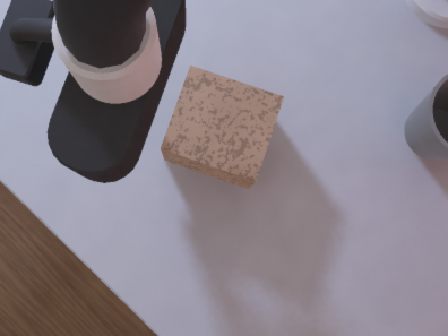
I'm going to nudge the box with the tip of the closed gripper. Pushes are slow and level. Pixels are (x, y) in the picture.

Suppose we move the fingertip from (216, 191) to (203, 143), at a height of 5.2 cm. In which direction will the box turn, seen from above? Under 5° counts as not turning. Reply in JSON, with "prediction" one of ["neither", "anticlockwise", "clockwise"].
{"prediction": "clockwise"}
